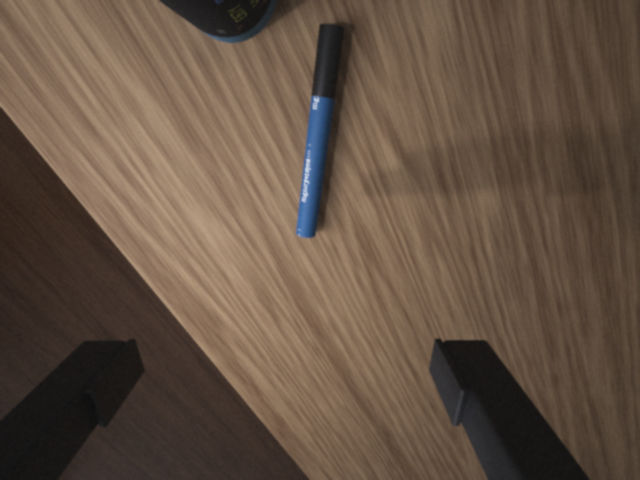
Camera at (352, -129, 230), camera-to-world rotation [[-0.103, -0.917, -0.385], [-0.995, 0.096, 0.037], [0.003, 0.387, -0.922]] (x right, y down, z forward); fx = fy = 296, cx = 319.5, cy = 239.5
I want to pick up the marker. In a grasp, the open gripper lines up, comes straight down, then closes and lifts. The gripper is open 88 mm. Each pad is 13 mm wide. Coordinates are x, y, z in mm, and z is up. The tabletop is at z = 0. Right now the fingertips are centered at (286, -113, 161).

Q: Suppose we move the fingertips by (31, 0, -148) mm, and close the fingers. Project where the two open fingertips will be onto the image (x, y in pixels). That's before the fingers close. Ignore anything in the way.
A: (240, 170) and (362, 169)

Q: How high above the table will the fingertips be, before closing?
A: 13 mm

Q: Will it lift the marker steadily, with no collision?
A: No

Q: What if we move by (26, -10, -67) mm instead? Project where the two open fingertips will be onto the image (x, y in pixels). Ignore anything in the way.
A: (221, 205) and (405, 205)

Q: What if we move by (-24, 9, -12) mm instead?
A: (157, 382) and (392, 381)

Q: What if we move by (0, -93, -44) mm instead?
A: (409, 260) and (613, 260)

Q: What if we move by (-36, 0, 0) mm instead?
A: (175, 434) and (426, 433)
